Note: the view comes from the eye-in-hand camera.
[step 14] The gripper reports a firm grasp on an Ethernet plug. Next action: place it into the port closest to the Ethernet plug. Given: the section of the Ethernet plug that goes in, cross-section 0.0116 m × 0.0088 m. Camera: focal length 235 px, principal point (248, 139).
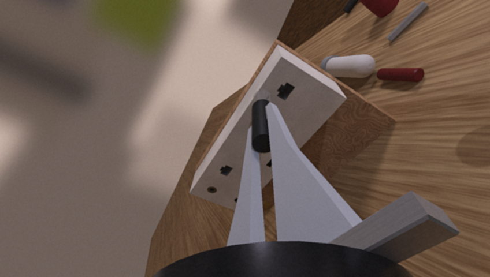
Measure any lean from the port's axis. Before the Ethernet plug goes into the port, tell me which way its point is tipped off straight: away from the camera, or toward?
Toward

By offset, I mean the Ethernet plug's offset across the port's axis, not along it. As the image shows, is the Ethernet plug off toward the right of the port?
No

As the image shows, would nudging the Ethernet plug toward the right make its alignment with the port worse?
No

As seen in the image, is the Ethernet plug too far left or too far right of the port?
Too far left
